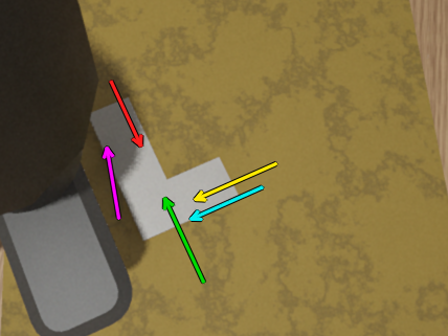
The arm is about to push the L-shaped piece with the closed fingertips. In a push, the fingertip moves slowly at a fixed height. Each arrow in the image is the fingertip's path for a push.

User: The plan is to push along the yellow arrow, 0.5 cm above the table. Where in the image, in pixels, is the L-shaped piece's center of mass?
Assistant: (154, 174)

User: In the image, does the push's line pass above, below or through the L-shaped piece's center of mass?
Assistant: Below it

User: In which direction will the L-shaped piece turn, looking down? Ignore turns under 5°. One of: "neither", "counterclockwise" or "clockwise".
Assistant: clockwise
